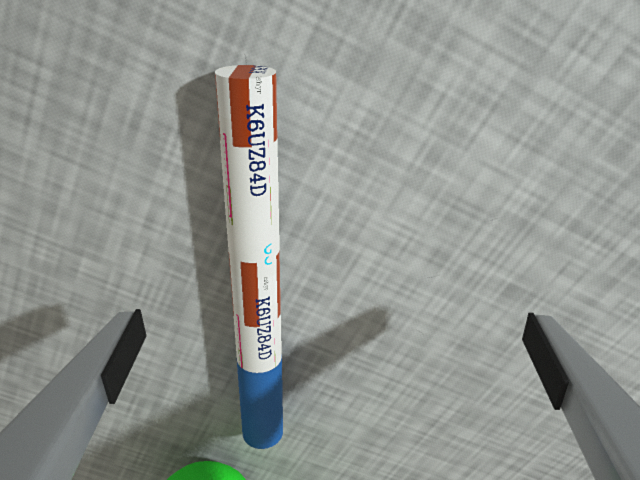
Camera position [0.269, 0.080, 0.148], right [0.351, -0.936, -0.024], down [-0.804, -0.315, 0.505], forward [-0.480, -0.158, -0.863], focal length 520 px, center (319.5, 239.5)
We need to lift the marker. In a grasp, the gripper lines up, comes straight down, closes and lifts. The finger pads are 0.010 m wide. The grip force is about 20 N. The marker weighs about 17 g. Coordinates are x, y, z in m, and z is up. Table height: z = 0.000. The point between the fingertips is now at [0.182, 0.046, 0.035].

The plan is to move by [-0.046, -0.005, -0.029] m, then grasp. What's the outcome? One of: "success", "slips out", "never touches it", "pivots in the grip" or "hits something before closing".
success

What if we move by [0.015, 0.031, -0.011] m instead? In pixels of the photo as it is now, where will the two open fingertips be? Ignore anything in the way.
[55, 225] and [441, 227]
